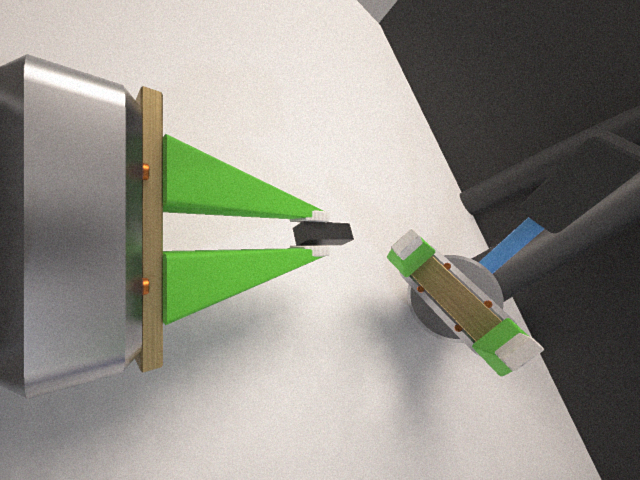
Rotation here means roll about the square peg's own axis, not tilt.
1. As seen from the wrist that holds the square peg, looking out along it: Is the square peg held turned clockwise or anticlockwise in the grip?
anticlockwise
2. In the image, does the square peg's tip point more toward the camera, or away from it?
away
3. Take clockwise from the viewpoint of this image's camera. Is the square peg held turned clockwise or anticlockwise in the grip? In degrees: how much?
anticlockwise, 20 deg
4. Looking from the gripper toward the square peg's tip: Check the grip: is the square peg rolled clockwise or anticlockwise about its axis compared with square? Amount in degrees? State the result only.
anticlockwise, 20 deg
